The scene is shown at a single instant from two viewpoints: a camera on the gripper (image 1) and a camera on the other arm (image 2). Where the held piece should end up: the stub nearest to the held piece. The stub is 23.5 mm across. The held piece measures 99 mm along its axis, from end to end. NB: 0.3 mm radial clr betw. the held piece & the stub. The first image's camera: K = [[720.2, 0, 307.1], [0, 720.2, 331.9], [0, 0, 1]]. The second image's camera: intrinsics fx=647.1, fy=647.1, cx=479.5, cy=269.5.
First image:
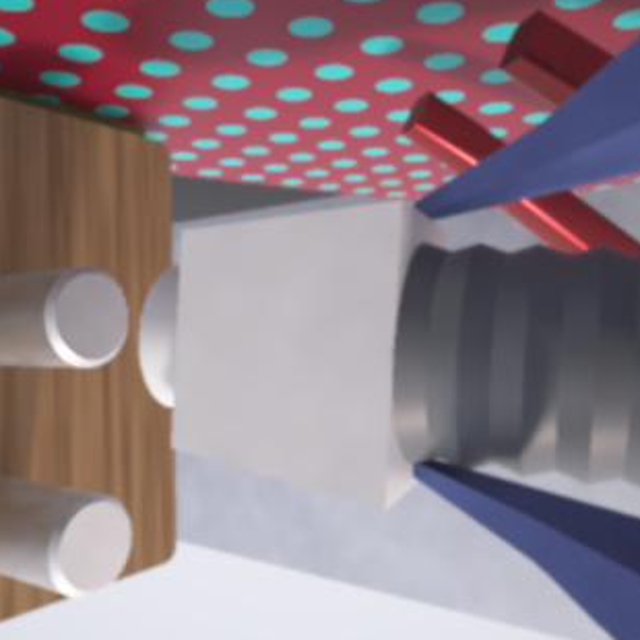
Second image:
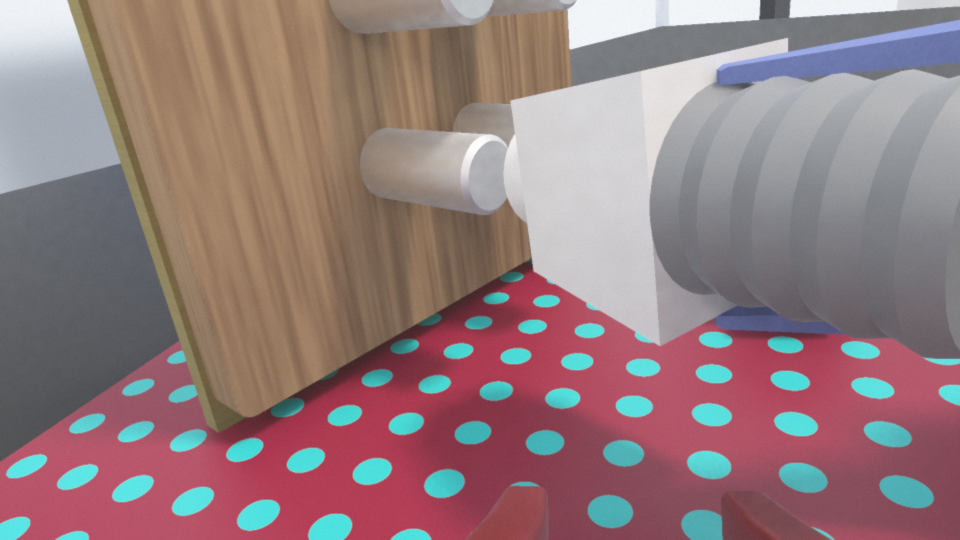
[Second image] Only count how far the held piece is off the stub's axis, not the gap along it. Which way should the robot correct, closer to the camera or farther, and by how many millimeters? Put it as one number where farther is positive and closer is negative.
+5 mm
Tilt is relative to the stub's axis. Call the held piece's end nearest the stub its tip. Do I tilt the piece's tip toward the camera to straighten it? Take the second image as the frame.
Yes.
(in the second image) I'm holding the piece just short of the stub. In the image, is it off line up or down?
up
